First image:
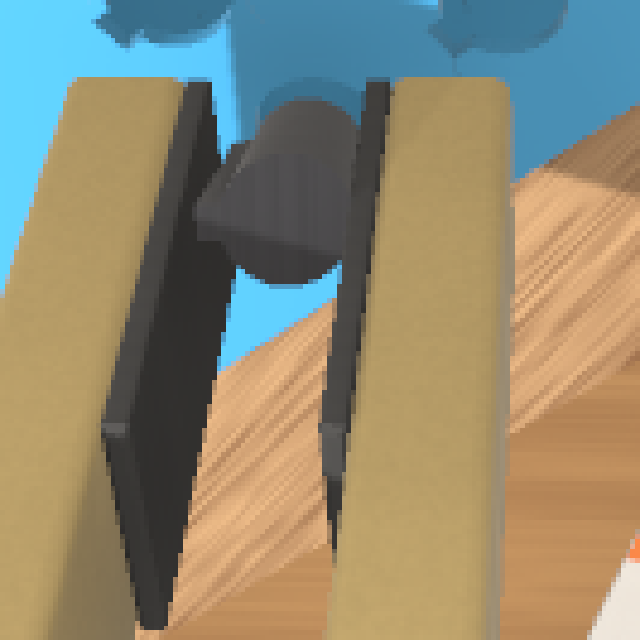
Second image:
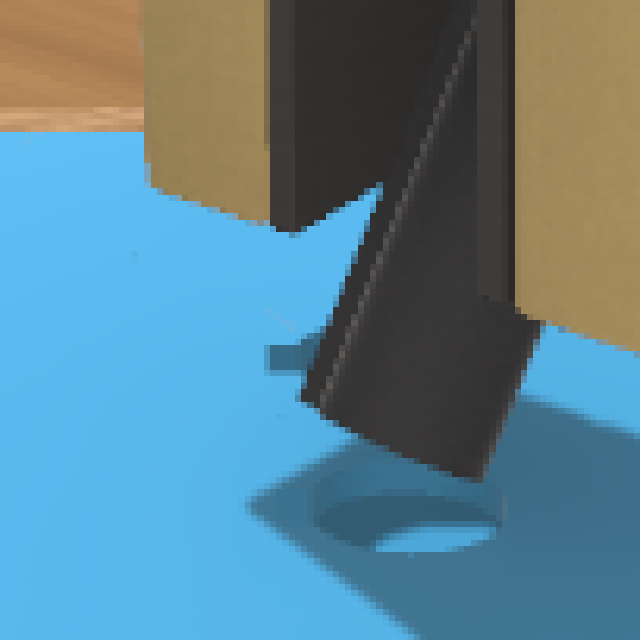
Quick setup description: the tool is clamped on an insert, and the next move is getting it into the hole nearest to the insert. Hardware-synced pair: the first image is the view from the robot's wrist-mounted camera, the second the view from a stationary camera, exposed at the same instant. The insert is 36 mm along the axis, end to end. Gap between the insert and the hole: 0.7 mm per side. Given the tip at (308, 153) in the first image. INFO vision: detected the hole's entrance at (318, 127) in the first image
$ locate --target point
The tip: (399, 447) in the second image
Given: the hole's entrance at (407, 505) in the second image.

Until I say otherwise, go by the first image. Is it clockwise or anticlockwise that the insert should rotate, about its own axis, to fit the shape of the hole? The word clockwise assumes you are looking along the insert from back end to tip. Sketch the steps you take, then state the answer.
Across its tip, its midline runs from (243, 155) to (373, 151)
Matched to the hole, that would run from (259, 195) to (357, 111)
So it's rolled about 40° clockwise
Answer: anticlockwise

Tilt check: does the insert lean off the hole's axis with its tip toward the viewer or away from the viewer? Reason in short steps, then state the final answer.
If it were straight, the insert would be seen about 39° from end-on
It's seen about 9° from end-on
Its back end leans 39 - 9 = 30° toward the viewer, so its tip points away from the viewer
Answer: away

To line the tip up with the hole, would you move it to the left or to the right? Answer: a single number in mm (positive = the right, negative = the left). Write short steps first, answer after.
Tip at (308, 153), hole at (318, 127)
Gap along the axis ≈ 3.8 mm
Pushed straight in, it lands at (313, 128)
Its miss has a component of 4.7 px to the left
Scale that way ≈ 10.35 px/mm
Offset = 4.7 / 10.35 = 0.5 mm
Answer: 0.5
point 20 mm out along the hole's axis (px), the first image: (292, 265)
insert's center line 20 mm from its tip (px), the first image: (297, 187)
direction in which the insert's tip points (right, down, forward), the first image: [-0.08, -0.09, 0.99]
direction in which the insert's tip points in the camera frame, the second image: [-0.38, 0.93, -0.03]
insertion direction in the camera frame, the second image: [0.05, 0.96, 0.29]
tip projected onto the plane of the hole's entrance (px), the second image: (399, 504)
